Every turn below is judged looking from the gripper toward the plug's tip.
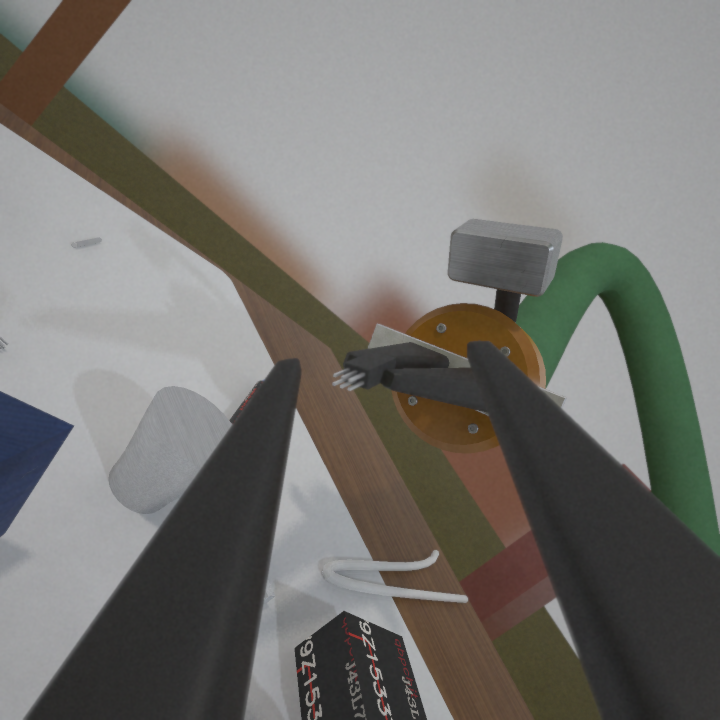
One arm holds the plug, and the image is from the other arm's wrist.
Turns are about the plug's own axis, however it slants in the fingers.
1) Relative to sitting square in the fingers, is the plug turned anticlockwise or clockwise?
Clockwise
